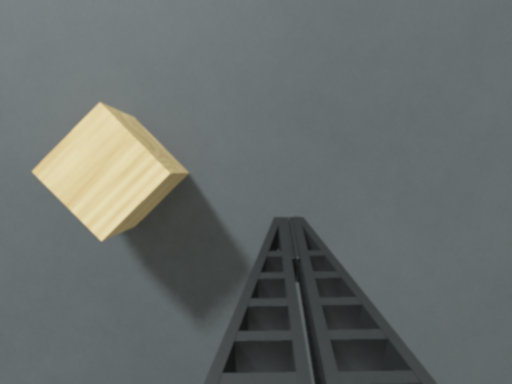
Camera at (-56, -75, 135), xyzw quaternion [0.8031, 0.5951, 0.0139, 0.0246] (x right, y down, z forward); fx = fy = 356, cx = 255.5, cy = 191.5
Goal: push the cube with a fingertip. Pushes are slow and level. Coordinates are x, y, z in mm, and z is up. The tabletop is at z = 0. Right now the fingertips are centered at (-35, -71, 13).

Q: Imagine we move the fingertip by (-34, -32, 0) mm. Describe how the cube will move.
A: It slides, and turns counterclockwise by about 20° (seen from above).

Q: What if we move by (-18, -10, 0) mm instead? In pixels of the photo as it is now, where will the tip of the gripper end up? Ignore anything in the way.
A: (244, 186)

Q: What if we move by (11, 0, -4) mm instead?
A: (295, 254)

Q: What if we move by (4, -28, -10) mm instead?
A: (217, 255)

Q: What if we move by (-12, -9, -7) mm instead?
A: (252, 200)

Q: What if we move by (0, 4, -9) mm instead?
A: (295, 221)

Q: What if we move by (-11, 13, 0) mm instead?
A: (313, 186)
